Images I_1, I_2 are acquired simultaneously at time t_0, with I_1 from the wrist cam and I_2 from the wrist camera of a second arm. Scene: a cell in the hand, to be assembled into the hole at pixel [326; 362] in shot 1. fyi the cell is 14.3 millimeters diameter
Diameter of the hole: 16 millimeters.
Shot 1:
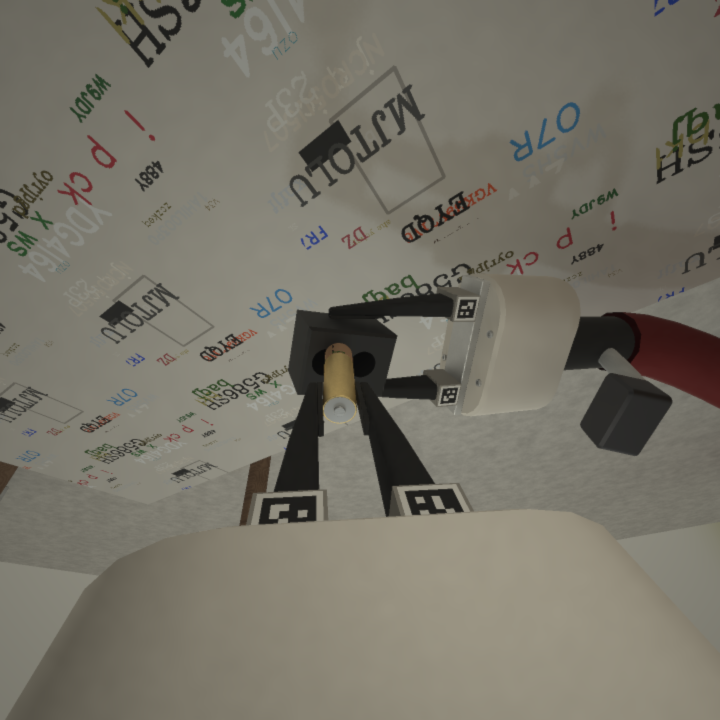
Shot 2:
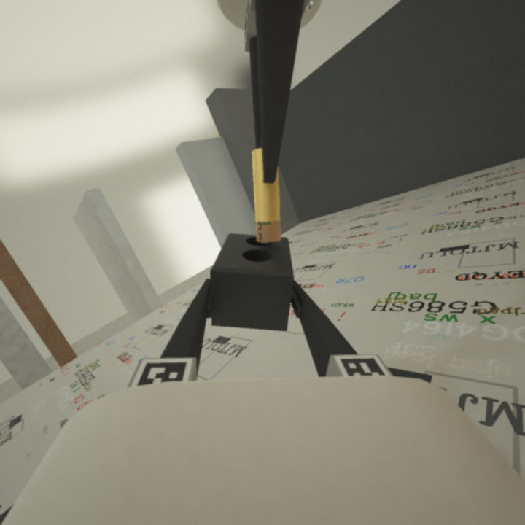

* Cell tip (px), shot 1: (338, 354)
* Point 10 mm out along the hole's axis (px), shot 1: (331, 370)
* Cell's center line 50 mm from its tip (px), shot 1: (339, 410)
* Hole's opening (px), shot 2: (259, 241)
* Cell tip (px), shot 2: (268, 241)
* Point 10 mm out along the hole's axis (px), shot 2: (260, 225)
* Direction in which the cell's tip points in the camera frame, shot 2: [0.05, 0.98, 0.18]
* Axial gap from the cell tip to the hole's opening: 2.5 mm
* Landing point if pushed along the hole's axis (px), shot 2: (268, 245)
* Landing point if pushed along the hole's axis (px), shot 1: (337, 353)
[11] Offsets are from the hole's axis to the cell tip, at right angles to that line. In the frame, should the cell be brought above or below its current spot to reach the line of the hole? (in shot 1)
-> Below
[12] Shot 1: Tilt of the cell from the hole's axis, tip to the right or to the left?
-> Right
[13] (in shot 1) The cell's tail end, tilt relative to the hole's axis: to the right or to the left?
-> Left
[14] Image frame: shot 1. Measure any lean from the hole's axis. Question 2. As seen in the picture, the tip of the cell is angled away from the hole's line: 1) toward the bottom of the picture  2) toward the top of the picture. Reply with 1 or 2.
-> 2
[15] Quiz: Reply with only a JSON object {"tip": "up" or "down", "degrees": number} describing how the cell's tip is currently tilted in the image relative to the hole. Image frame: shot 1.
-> {"tip": "up", "degrees": 3.4}
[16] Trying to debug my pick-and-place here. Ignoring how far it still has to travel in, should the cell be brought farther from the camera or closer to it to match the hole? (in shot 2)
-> Farther
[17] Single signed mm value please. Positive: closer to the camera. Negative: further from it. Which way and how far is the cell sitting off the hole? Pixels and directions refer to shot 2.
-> 5.3
